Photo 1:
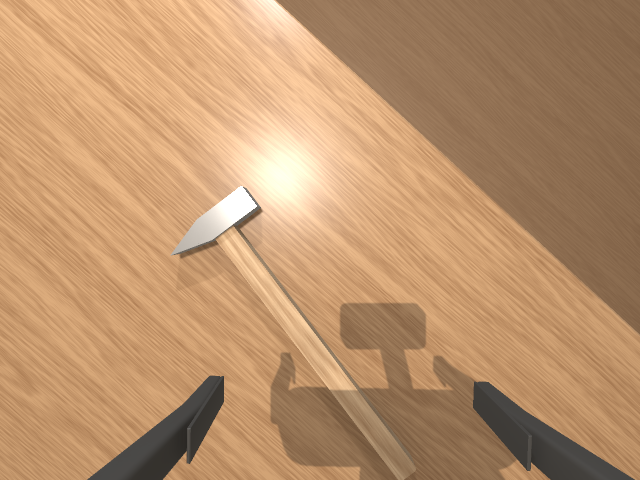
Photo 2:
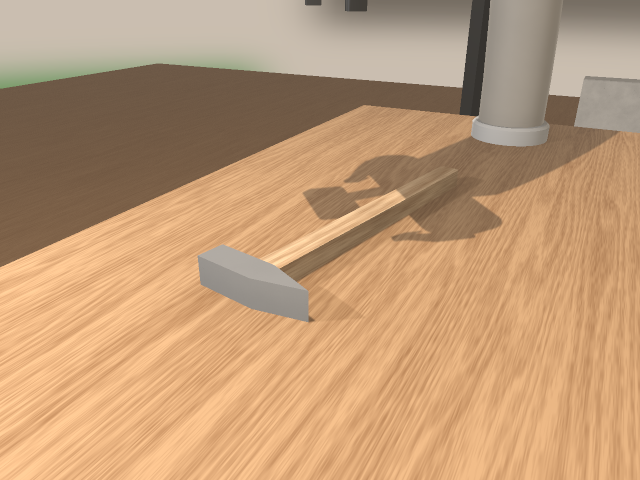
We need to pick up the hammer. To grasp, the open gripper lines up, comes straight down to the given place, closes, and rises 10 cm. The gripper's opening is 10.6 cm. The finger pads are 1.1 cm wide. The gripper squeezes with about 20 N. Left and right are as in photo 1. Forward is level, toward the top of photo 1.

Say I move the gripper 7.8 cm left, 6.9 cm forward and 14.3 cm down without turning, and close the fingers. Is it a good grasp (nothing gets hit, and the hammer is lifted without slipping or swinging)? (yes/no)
yes
